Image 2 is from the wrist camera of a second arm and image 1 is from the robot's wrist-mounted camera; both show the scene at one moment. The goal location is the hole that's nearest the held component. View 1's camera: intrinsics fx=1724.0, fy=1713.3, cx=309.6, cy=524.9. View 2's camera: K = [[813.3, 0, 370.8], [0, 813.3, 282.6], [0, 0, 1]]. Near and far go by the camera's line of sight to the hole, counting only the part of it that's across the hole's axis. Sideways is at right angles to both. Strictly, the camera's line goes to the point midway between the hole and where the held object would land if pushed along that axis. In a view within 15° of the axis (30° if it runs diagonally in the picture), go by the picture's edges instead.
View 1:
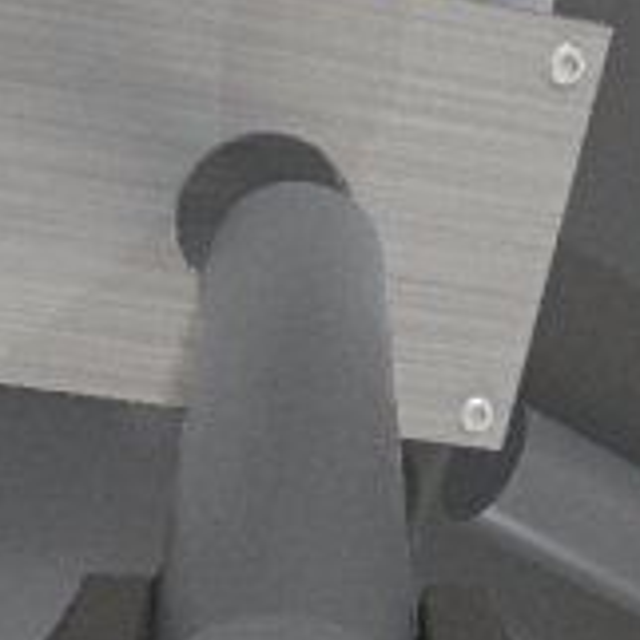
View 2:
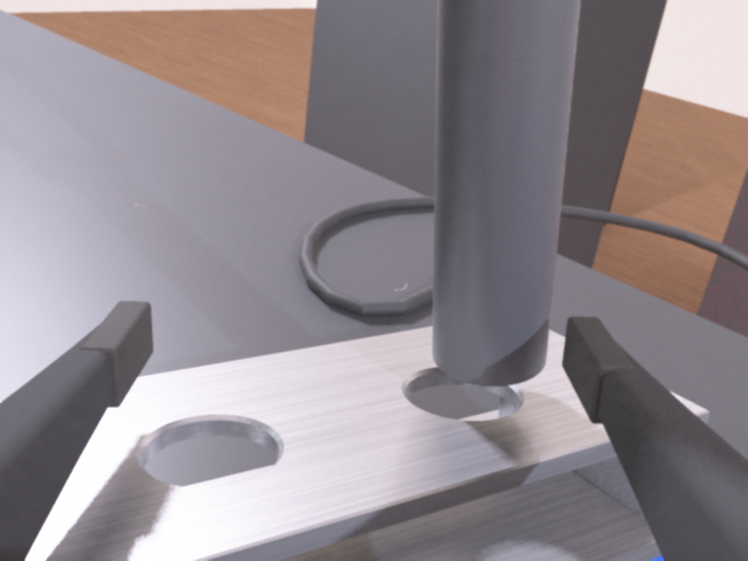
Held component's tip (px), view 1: [297, 265]
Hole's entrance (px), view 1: [263, 224]
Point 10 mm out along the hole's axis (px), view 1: [273, 245]
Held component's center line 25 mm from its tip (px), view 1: [294, 343]
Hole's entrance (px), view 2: [462, 391]
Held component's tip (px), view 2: [488, 353]
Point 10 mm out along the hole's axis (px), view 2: [466, 346]
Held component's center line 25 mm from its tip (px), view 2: [494, 241]
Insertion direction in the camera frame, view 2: [-0.05, 0.95, 0.32]
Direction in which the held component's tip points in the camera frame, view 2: [0.02, 0.88, 0.47]
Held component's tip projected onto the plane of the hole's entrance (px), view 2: [484, 392]
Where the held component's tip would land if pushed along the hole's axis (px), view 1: [287, 246]
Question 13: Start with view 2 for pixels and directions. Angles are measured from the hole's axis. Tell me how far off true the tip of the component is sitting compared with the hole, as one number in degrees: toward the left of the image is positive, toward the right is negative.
-2°
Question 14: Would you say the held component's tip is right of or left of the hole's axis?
Right
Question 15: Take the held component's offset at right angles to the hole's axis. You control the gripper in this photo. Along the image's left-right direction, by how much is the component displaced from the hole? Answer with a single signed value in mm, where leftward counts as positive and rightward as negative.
-4.6 mm
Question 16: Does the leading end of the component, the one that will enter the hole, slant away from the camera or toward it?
away
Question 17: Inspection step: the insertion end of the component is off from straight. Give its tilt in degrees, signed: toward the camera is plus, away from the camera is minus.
-10°
